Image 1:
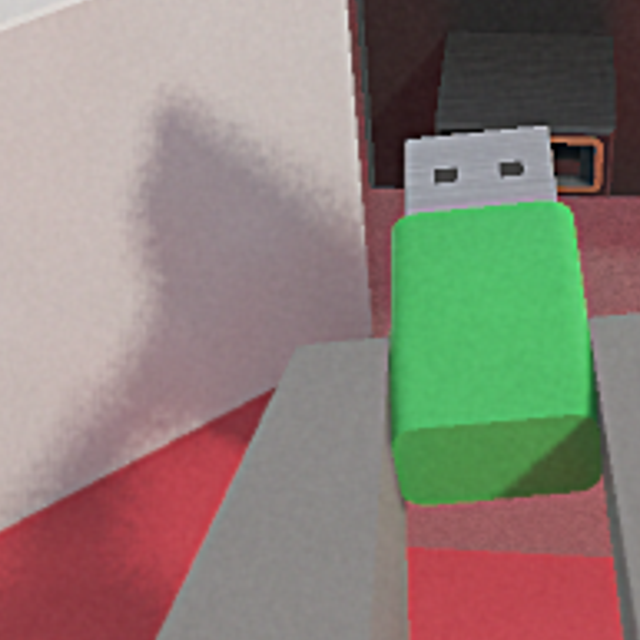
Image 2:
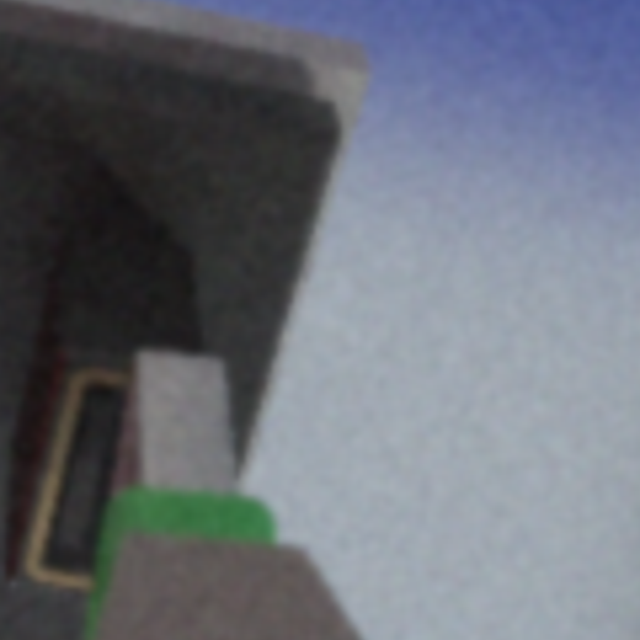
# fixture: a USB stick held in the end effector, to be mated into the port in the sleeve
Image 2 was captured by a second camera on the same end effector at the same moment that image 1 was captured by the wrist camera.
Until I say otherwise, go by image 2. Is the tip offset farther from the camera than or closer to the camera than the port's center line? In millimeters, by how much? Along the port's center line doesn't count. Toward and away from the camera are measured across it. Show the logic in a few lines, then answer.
Image 2: tip at x=162, y=448, port at x=102, y=484
Image 1: tip at x=478, y=152, port at x=523, y=163
Let g be the gap along the axis, d the offset away from image 2's camera, and s the offset to the right in image 2
s ≈ 3.3 mm
In image 2 it looks -1.8 mm out along the axis: 0.53 g + 0.85 d - 0.02 s = -1.8
In image 1 it looks -0.7 mm out along the axis: 0.62 g - 0.23 d - 0.75 s = -0.7
Solving: g = 1.7 mm, d = -3.1 mm
So: 3.1 mm closer

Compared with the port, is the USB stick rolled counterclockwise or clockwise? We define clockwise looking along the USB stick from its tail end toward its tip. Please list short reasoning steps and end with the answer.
Across its tip, its midline runs from x=119, y=444 to x=205, y=452
Matched to the port, that would run from x=120, y=441 to x=204, y=455
So it's rolled about 5° counterclockwise
So: counterclockwise

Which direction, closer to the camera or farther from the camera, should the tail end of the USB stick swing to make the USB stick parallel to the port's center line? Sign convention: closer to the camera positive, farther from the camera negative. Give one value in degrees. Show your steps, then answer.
If it were straight, the USB stick would be seen about 31° from end-on
It's seen about 37° from end-on
Its tail end leans 37 - 31 = 6° farther from the camera, so its tip points closer to the camera
So: 6

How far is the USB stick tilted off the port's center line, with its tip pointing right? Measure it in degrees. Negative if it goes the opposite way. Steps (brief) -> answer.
Tip at x=162, y=448
10 mm back along its center line: x=171, y=570
If it were straight, that would be at x=170, y=554
The difference has a component of 0.1 px right
At about 20.49 px/mm, that's 0.1 / 20.49 = 0.0 mm
Its tail end leans asin(0.0 / 10) = 0° that way
So: 0
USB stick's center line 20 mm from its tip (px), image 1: x=488, y=313
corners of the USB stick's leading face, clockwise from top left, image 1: x=404, y=138, x=547, y=123, x=551, y=166, x=411, y=180
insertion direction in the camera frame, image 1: [0.08, -0.69, 0.72]
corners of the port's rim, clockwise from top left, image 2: x=83, y=378, x=172, y=394, x=120, y=584, x=36, y=569
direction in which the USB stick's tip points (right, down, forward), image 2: [-0.02, -0.67, 0.74]
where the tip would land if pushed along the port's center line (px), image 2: x=161, y=432
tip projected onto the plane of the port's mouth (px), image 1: x=479, y=140
